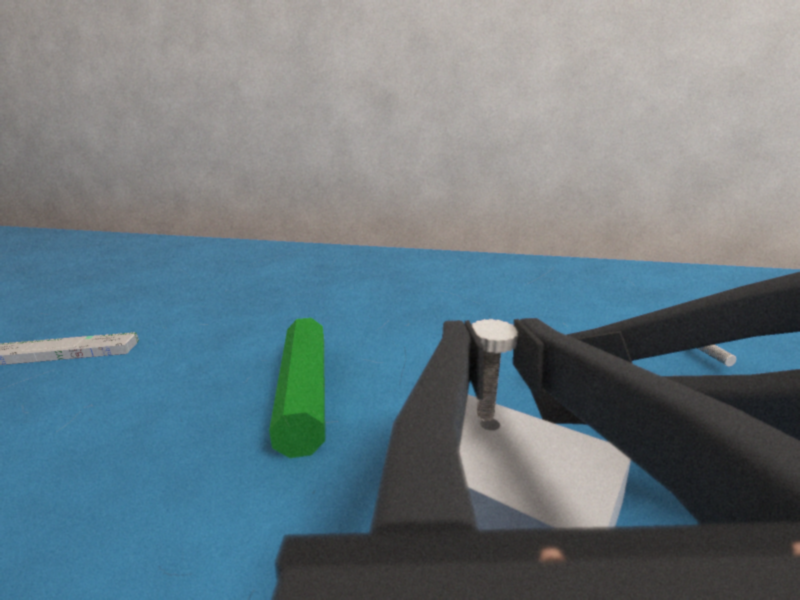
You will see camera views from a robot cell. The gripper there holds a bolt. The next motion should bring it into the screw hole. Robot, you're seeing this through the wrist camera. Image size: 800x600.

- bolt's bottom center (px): [485, 415]
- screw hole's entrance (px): [490, 424]
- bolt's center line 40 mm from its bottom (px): [493, 335]
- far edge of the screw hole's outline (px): [490, 418]
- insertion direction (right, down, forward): [0.03, 0.93, 0.36]
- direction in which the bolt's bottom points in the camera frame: [-0.01, 0.92, 0.39]
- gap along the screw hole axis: 4.4 mm
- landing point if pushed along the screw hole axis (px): [484, 423]
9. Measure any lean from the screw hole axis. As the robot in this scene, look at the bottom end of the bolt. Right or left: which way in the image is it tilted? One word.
left
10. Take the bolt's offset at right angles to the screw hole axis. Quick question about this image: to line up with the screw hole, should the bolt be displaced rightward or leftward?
It should be displaced rightward.
